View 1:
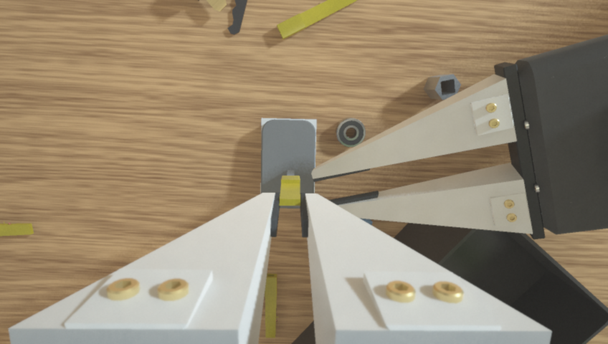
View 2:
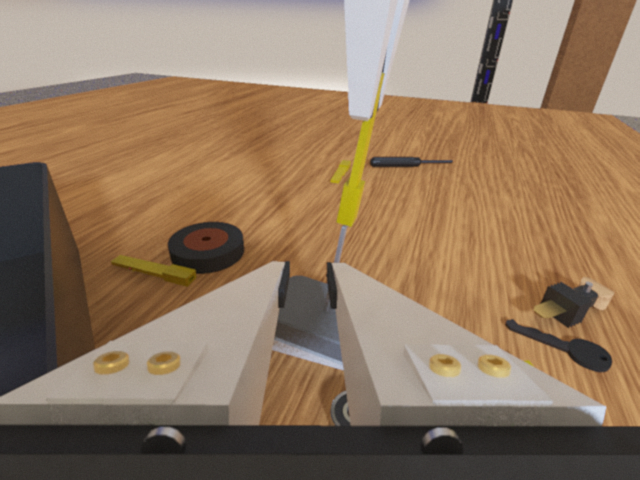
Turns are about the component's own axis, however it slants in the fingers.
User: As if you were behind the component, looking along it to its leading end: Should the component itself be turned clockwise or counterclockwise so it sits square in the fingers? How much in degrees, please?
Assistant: 0°

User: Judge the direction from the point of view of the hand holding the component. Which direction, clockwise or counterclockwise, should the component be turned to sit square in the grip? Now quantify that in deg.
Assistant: 0°
